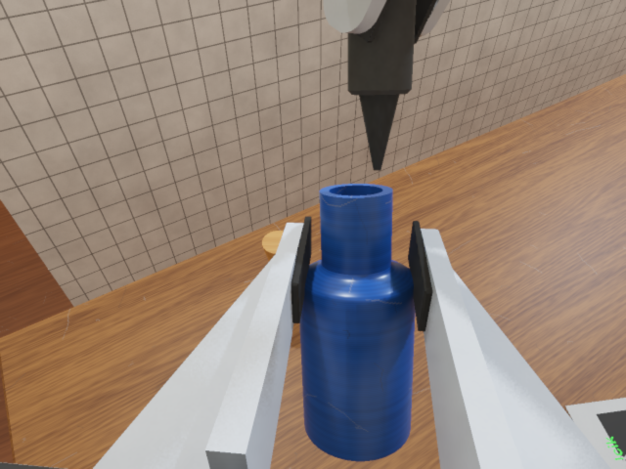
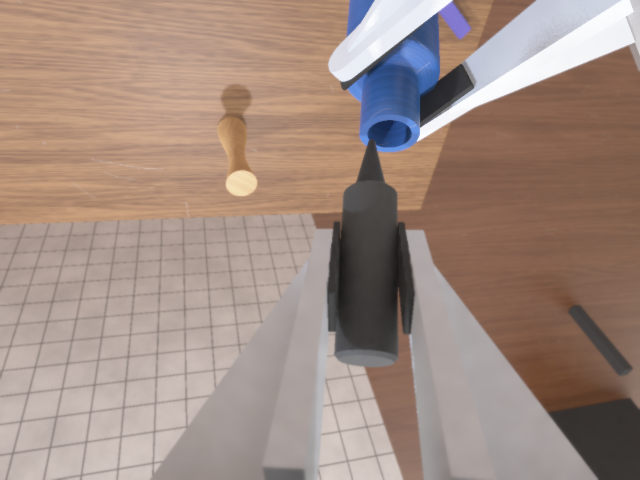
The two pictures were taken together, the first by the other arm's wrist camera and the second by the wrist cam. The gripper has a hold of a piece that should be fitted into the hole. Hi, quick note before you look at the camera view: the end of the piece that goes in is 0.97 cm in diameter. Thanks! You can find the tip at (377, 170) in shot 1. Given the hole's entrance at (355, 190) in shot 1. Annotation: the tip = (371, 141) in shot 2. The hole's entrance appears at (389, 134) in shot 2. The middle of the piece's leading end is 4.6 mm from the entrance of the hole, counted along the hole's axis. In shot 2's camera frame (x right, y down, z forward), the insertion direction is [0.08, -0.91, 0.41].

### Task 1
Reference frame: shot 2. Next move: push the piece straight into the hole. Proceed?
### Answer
No. Shift the piece 5.2 mm to the right and 2.7 mm away from the viewer. Then push it straight in.
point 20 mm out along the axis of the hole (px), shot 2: (387, 190)
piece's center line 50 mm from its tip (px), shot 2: (367, 301)
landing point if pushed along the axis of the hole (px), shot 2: (372, 128)
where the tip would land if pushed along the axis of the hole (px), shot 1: (376, 188)
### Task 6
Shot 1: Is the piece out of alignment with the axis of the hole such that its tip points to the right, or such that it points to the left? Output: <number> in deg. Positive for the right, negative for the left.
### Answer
-1
